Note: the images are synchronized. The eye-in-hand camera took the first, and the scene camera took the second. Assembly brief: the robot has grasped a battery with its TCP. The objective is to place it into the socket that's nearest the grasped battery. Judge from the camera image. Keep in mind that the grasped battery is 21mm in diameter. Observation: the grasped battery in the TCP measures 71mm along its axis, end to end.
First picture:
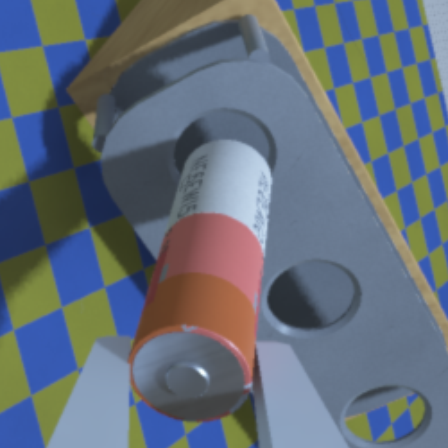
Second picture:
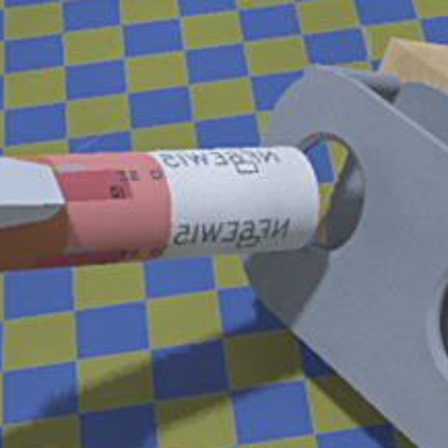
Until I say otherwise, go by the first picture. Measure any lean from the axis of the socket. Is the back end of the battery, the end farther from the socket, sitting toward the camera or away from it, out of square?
Toward the camera

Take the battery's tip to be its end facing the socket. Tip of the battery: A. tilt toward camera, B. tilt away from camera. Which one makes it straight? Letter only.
A

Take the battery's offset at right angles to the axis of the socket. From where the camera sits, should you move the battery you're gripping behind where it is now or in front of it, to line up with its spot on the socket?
In front

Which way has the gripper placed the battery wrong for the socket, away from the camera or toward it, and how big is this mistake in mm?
Away from the camera, 1.1 mm.

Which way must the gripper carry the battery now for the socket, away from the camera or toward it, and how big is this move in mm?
Toward the camera, 1.1 mm.

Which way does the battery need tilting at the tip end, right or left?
Left

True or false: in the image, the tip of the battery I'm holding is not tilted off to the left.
True

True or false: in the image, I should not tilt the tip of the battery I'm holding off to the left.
False
